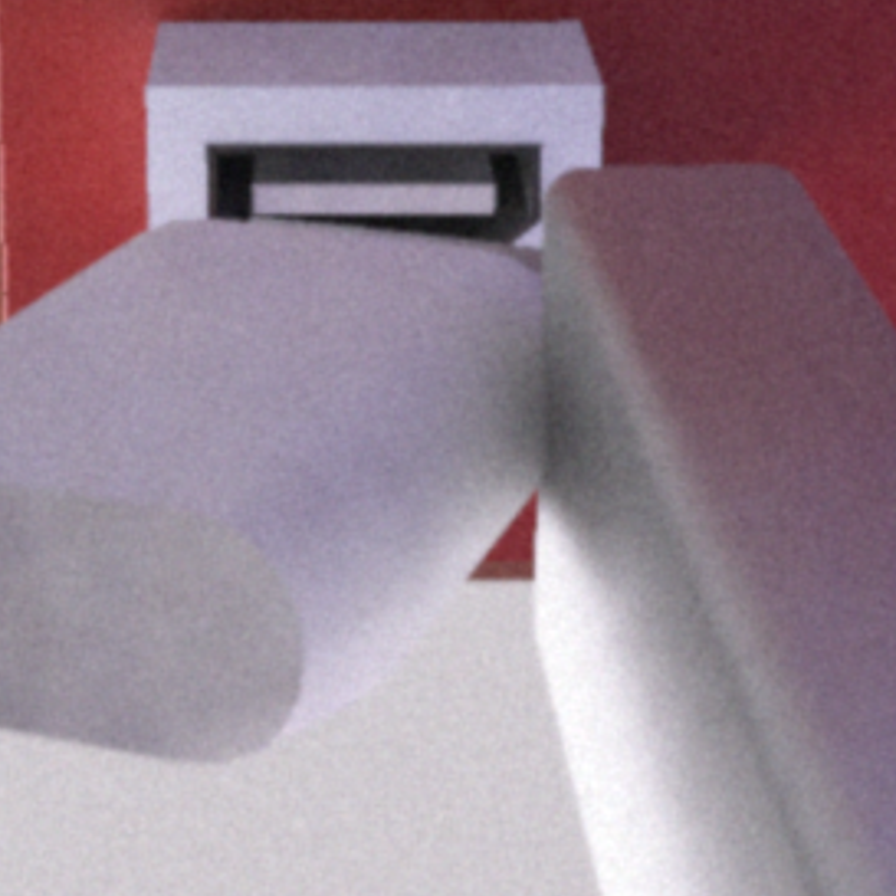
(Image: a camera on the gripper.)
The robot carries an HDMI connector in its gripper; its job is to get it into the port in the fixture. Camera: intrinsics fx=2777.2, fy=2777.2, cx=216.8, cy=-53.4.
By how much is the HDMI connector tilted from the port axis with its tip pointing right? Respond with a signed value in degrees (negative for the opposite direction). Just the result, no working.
19
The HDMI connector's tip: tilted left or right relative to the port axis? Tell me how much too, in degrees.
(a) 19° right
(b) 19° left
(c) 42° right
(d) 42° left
a
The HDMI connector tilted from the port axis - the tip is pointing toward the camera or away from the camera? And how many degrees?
6° away
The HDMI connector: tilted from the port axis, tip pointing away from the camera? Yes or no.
Yes
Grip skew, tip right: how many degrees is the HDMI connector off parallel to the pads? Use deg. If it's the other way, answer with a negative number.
22
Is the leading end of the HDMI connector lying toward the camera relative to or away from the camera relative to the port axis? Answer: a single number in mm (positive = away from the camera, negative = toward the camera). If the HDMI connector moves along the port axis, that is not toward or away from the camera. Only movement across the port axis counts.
-0.5
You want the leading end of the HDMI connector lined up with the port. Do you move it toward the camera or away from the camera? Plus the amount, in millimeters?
0.5 mm away
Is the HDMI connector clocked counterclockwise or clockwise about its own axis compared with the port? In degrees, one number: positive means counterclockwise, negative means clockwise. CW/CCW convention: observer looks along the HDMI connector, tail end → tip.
0
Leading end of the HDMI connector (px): x=410, y=283
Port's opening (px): x=373, y=204
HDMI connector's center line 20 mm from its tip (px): x=239, y=436
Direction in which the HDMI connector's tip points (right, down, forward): [0.37, -0.16, 0.92]
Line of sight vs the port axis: 19°
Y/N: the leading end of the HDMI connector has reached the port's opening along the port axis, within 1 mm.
No
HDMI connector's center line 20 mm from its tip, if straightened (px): x=430, y=484
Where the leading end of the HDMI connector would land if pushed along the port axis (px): x=402, y=192
